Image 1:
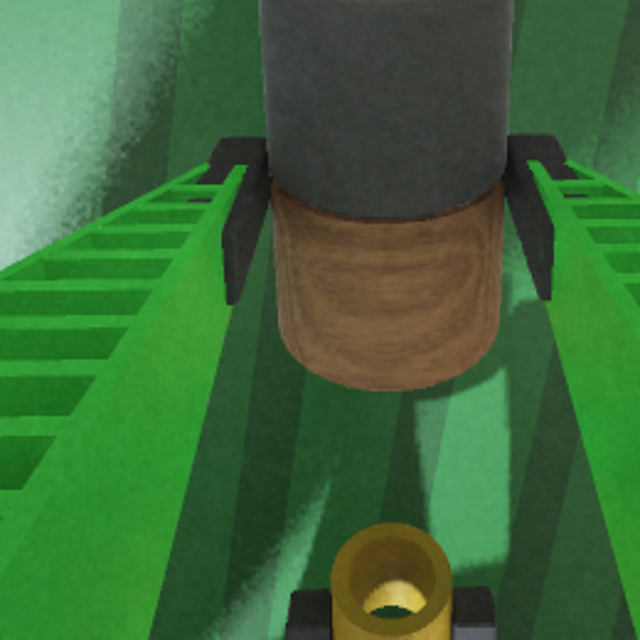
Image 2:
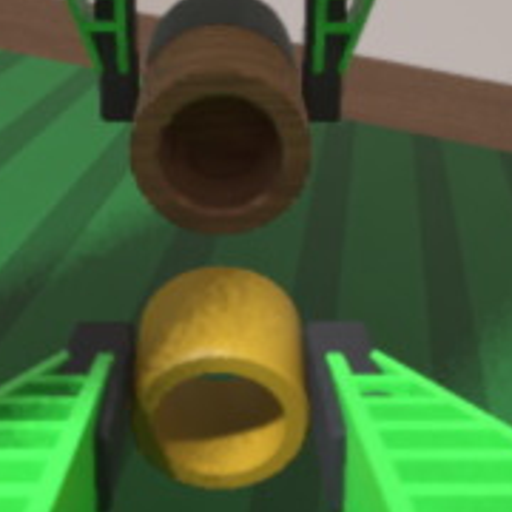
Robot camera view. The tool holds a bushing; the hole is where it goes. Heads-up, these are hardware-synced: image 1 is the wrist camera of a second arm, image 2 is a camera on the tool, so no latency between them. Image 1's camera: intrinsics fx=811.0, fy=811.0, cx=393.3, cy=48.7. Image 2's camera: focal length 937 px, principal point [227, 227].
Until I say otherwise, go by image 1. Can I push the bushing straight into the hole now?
Yes. It's lined up and straight, so slide it straight in.
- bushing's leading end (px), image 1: [391, 575]
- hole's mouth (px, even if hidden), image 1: [389, 313]
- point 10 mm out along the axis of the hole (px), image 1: [389, 361]
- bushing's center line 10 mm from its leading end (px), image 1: [391, 612]
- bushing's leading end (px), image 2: [220, 334]
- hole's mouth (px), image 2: [220, 157]
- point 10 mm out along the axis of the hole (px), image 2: [220, 178]
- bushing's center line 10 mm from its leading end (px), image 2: [220, 377]
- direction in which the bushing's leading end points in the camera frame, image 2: [0.00, -0.49, 0.87]
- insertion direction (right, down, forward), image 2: [-0.01, -0.49, 0.87]
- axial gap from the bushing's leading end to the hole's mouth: 61.3 mm
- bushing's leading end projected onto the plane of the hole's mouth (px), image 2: [220, 157]
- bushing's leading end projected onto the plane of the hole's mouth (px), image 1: [388, 313]
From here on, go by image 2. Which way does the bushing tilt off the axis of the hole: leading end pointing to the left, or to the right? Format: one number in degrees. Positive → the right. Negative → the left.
0.3
